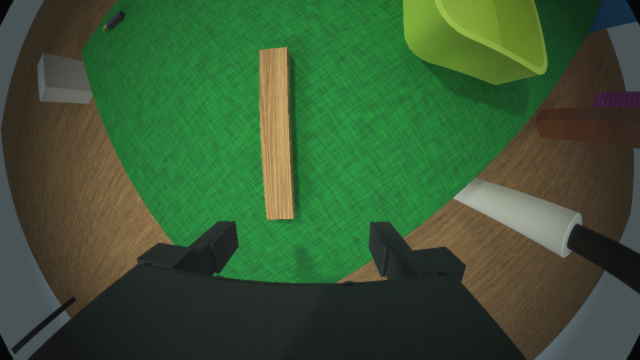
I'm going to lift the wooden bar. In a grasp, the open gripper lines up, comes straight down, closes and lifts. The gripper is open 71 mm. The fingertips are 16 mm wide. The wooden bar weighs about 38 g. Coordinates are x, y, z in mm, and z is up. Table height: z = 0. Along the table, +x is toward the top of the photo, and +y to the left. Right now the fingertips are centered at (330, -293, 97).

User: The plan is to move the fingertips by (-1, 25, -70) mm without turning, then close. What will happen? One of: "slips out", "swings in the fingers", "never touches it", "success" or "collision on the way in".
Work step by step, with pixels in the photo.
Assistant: Open fingertips: (238, 200) and (321, 201)
Their height above the table: 27 mm
Way in: clear.
Between the pads: nothing. They close 10 mm short of it.
Answer: never touches it

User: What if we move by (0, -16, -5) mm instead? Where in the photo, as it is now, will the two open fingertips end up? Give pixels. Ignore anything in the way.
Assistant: (268, 232) and (395, 230)

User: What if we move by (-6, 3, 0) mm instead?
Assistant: (234, 243) and (363, 244)

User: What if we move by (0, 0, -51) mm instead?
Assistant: (260, 206) and (355, 206)

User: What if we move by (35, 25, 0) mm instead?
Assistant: (190, 170) and (321, 167)
